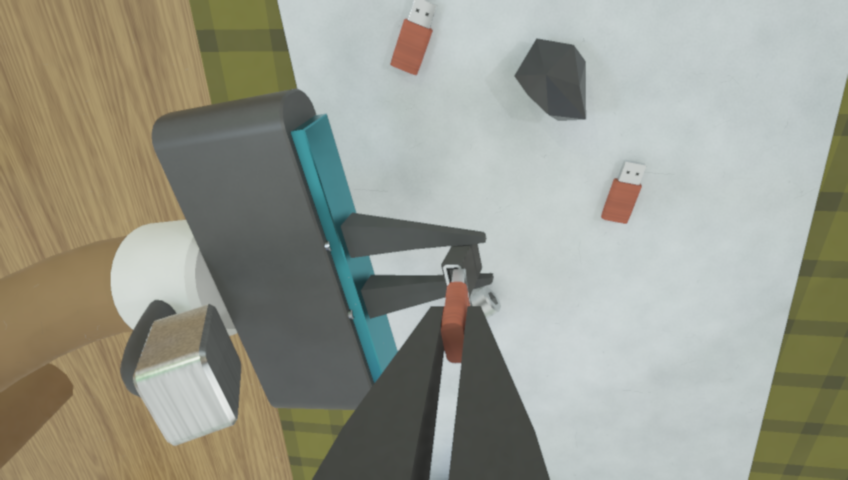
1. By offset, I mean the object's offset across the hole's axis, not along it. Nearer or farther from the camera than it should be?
nearer
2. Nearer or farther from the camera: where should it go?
farther
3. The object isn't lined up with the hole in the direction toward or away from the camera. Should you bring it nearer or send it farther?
Farther
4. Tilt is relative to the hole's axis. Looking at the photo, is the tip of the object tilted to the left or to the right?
To the left.
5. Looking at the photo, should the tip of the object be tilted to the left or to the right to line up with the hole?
To the right.
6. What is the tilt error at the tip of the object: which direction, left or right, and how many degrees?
Left, 10°
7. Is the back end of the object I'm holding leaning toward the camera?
Yes.
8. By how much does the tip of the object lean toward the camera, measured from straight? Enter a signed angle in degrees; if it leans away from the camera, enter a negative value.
-7°
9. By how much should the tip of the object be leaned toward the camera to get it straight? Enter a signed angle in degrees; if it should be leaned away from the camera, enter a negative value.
7°
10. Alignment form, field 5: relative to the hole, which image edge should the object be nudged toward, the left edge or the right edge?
Left edge
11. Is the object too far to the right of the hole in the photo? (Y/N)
Y
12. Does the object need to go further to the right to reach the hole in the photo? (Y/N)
N
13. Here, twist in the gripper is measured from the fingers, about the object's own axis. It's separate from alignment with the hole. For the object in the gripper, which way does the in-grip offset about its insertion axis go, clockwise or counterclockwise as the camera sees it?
counterclockwise
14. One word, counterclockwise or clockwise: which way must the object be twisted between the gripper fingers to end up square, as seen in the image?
clockwise
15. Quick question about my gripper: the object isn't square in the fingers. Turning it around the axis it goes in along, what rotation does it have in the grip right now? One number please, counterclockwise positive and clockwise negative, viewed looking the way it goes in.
4°
